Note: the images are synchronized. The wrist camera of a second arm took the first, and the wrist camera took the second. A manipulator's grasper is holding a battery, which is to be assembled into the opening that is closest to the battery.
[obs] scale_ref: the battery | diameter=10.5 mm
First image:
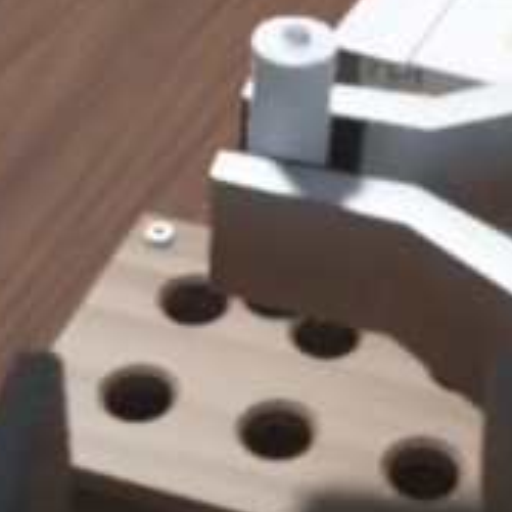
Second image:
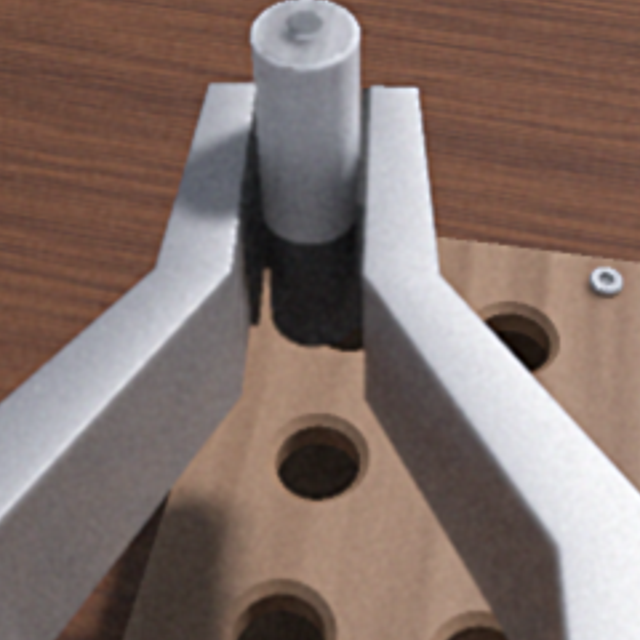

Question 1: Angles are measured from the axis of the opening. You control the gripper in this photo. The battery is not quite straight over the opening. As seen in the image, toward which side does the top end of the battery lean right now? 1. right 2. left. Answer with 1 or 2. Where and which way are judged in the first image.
1
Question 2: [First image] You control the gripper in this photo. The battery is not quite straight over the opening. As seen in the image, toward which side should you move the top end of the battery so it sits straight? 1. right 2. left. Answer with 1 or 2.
2
